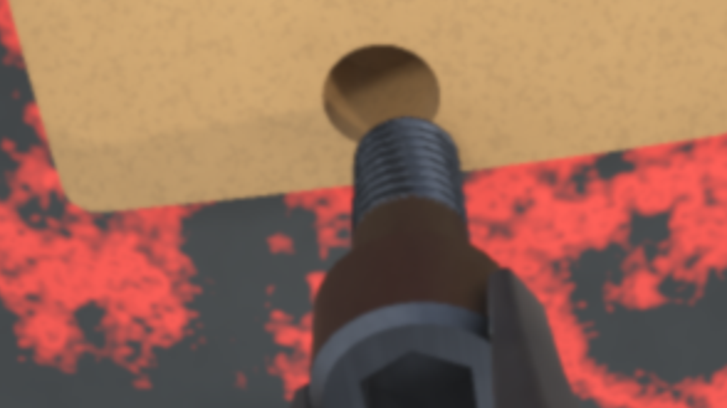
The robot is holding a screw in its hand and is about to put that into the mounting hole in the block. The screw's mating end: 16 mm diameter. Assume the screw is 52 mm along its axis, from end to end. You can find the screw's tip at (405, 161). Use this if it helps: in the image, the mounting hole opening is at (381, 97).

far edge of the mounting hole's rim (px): (382, 147)
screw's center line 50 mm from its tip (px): (419, 386)
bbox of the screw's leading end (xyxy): [356, 117, 455, 202]
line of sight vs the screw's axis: 31.0 degrees
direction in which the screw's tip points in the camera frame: [-0.01, -0.37, 0.93]
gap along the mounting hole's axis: 6.5 mm
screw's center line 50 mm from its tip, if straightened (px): (413, 389)
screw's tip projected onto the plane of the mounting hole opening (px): (405, 138)
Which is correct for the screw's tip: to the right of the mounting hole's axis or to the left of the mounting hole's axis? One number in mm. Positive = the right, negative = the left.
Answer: 3.4
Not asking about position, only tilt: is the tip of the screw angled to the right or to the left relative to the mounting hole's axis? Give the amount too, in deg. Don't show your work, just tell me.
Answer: left, 0.7 degrees
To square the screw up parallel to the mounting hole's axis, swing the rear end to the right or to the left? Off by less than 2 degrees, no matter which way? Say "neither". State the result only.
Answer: neither
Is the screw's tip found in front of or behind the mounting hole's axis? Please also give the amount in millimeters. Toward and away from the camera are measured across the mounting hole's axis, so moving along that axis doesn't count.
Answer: behind, 7.1 mm
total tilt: 0.9 degrees
